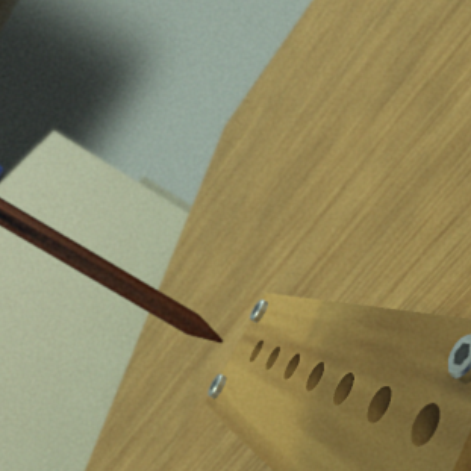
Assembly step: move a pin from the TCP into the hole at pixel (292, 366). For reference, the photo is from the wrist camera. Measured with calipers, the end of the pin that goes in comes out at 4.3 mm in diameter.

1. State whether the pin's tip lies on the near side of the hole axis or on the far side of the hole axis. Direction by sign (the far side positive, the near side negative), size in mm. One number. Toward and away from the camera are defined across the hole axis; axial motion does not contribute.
-4.2
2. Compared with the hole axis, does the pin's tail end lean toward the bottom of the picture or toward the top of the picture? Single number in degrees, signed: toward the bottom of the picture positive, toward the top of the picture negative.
0
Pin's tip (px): (222, 341)
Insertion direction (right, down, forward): [0.82, 0.54, 0.18]
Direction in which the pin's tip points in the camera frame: [0.83, 0.54, 0.16]
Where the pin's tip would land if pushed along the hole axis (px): (291, 382)
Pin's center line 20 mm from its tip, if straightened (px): (130, 287)
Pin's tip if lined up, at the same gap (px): (225, 327)
